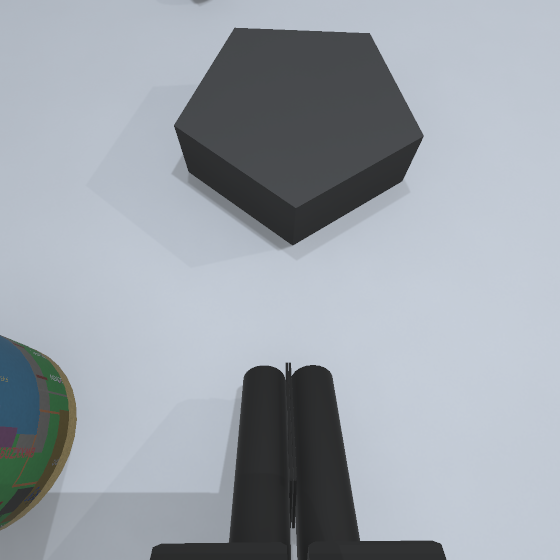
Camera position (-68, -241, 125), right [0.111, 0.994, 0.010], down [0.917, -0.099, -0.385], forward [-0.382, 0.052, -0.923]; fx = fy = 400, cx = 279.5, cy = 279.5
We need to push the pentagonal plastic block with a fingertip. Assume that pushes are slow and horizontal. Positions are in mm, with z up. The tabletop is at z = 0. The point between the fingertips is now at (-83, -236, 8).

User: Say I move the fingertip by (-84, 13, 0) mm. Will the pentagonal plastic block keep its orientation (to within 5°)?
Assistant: Yes
